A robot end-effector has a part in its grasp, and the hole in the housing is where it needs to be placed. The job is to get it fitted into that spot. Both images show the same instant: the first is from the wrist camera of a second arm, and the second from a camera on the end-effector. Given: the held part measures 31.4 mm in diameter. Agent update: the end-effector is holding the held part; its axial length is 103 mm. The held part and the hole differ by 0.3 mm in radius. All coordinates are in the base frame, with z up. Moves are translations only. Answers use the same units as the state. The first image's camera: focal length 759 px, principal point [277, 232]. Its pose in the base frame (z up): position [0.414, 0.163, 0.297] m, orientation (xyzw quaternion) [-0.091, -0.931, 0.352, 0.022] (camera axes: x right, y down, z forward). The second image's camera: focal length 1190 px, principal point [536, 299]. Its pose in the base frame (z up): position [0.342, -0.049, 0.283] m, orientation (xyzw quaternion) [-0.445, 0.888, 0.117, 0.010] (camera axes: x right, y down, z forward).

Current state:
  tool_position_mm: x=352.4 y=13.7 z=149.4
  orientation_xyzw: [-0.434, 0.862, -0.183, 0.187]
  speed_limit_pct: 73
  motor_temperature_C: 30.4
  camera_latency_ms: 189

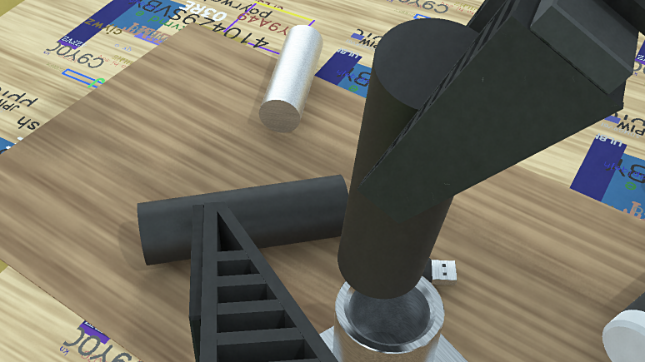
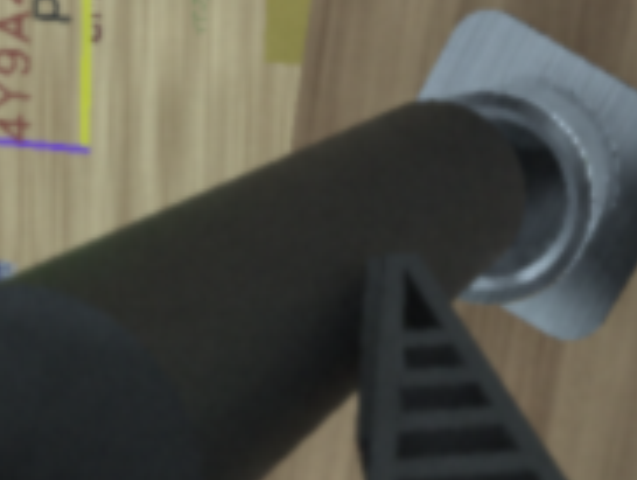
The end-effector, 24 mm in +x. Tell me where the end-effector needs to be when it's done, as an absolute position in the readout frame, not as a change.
x=376.4 y=13.7 z=149.4
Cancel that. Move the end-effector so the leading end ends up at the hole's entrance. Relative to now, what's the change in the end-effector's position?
x=-6.0 y=0.5 z=-30.1
